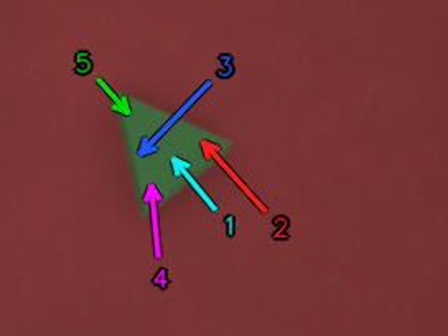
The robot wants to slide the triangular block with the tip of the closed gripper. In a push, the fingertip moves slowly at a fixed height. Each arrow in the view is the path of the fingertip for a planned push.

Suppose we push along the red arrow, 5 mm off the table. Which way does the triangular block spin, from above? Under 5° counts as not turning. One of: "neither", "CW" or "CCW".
CCW
